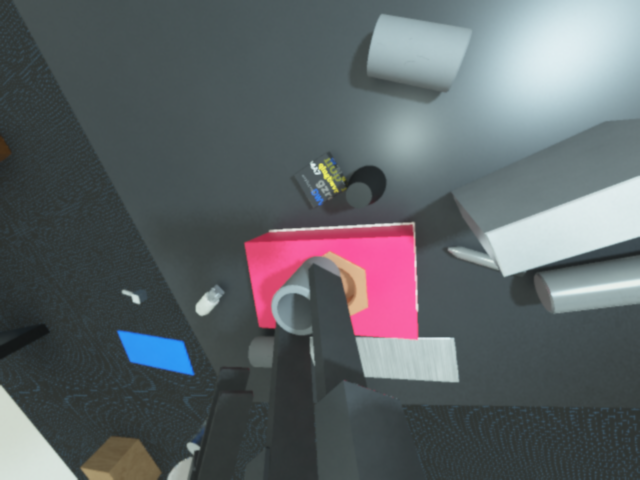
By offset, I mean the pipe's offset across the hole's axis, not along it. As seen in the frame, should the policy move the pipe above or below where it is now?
Below

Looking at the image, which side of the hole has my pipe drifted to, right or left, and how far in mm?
Left, 9 mm

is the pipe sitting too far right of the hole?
no

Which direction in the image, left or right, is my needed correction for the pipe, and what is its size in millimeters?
Right, 9 mm

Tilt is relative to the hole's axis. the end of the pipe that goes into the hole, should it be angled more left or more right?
right

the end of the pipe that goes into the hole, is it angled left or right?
left
